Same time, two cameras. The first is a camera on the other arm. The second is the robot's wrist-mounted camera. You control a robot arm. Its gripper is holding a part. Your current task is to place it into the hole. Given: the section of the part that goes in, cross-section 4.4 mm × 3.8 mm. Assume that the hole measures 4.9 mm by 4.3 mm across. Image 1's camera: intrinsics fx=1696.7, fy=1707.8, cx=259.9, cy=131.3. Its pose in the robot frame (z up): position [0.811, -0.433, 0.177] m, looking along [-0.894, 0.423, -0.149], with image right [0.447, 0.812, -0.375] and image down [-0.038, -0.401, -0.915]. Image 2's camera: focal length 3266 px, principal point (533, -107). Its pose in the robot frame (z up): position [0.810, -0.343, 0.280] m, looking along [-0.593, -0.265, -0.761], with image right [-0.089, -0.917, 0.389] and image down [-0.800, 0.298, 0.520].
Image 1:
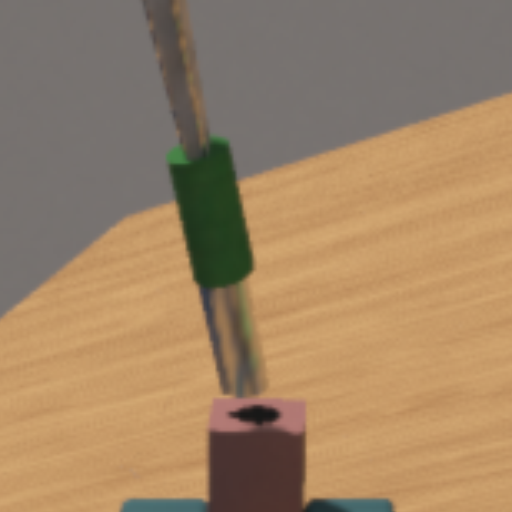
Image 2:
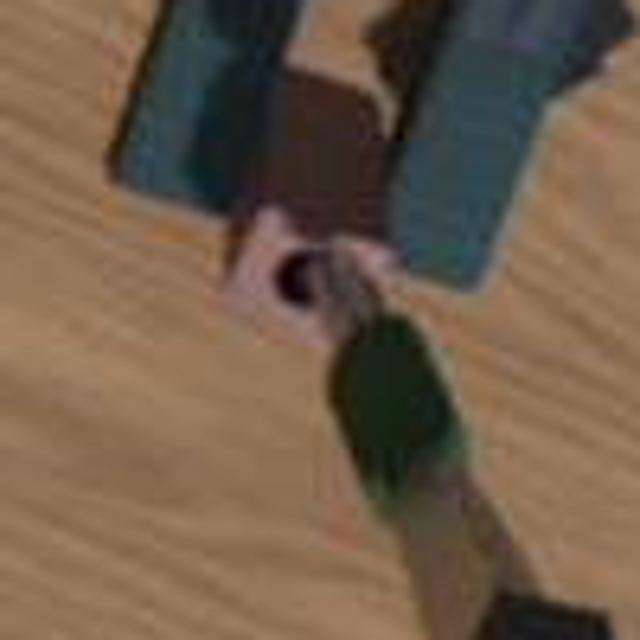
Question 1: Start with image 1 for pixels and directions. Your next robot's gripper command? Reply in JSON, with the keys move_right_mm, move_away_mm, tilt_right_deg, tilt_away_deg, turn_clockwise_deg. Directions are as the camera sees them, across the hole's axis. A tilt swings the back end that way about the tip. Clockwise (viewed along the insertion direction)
{"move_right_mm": 0.7, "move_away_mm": 2.8, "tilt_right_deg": 12, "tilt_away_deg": 2, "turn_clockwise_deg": 0}
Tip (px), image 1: (249, 389)
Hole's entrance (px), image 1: (257, 414)
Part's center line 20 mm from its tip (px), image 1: (204, 180)
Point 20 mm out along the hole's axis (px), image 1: (258, 205)
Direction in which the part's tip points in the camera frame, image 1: [0.20, 0.94, 0.27]
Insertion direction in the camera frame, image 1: [0.00, 0.97, 0.24]
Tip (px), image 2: (332, 272)
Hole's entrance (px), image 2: (306, 279)
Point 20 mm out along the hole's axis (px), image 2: (307, 443)
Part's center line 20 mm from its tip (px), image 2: (407, 447)
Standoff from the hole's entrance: 3.7 mm
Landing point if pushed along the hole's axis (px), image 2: (332, 245)
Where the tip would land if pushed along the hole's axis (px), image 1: (249, 427)
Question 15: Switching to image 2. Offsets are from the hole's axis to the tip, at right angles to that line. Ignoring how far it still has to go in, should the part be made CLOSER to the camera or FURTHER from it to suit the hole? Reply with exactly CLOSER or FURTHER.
FURTHER
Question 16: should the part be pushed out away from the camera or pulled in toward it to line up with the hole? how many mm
pushed out away from the camera, 2.4 mm
